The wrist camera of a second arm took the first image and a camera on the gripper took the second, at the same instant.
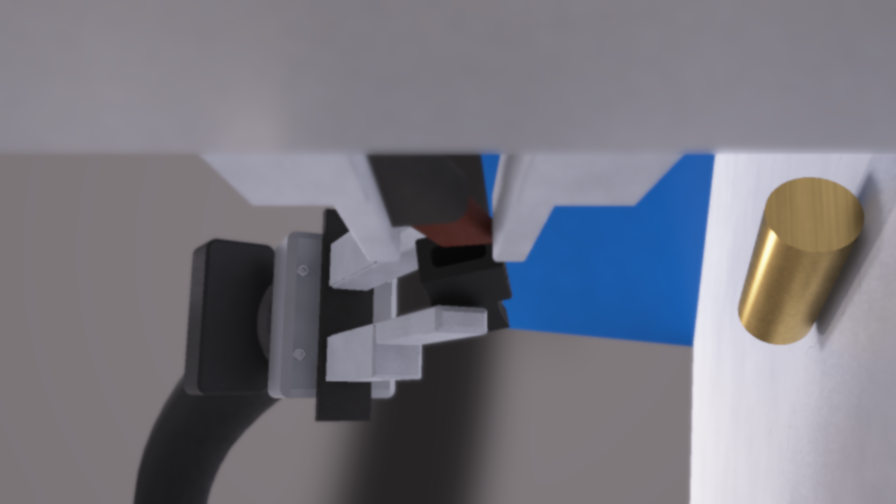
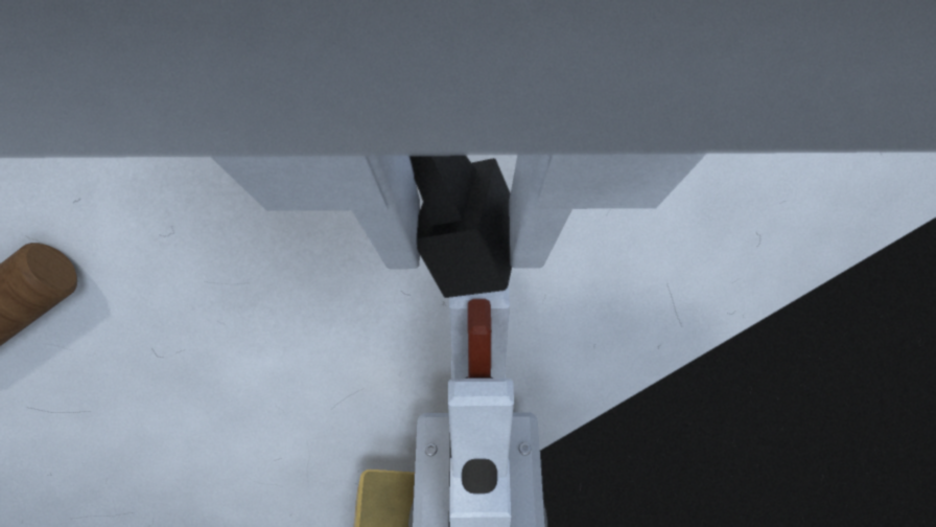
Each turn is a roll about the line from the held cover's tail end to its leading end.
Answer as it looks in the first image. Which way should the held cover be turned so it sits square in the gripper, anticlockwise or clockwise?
Clockwise
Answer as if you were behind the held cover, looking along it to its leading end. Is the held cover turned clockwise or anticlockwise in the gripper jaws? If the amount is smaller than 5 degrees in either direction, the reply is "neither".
Clockwise
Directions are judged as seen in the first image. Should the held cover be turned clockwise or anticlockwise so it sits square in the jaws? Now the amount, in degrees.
12 degrees clockwise
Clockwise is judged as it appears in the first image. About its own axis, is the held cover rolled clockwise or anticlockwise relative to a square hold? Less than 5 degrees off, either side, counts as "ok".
Anticlockwise
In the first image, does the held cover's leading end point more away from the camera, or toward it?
Toward
